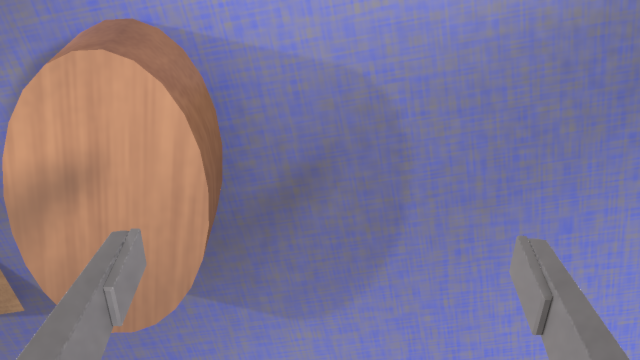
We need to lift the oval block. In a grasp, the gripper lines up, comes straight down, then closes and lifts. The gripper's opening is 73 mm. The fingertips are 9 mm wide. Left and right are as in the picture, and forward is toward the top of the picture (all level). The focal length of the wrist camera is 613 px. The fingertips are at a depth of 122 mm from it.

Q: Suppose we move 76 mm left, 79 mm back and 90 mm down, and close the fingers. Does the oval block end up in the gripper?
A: Yes
